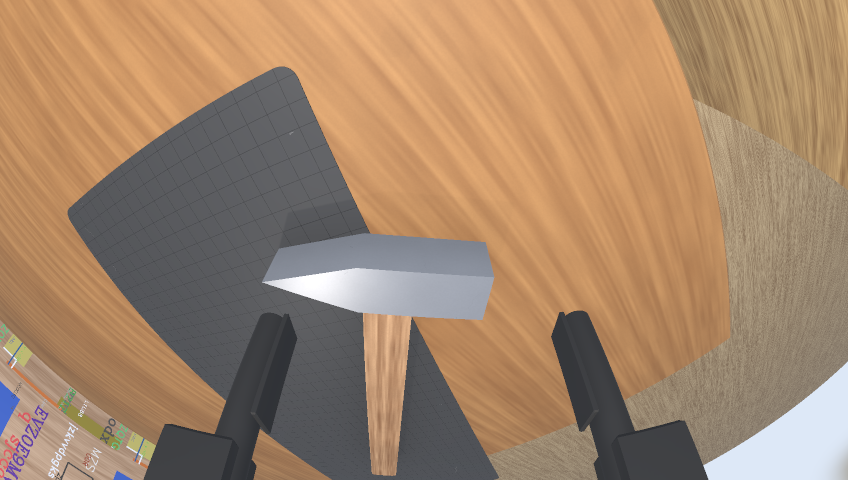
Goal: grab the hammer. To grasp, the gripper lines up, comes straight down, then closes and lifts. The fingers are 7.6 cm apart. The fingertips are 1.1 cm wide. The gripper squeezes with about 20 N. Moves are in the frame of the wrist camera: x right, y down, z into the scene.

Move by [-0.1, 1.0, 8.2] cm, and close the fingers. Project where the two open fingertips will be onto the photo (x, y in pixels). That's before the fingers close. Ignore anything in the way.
[347, 307] and [496, 306]

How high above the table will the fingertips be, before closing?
1.8 cm

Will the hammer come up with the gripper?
Yes

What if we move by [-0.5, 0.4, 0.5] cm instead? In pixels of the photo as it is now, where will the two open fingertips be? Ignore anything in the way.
[285, 333] and [533, 333]

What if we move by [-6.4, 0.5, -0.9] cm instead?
[122, 328] and [327, 350]

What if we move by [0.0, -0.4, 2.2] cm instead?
[314, 301] and [533, 299]

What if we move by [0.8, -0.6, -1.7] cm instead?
[299, 319] and [606, 313]

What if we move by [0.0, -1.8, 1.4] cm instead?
[306, 263] and [541, 261]

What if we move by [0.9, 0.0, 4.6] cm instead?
[353, 301] and [538, 298]

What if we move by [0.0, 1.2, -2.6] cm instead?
[260, 398] and [588, 395]
